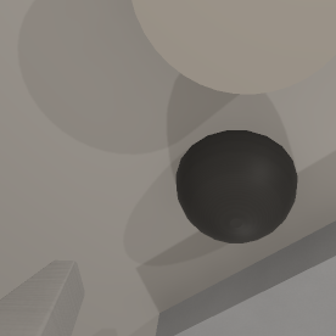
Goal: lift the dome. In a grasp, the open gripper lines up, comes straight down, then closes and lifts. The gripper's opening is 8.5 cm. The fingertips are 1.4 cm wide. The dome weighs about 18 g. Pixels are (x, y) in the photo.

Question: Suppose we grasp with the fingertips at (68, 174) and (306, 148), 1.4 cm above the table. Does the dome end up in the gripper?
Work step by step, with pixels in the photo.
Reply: Way in: clear.
The fingers overlap it by 0.6 cm from their tips.
They only catch its edge, so the first finger pushes it aside.
Answer: No.
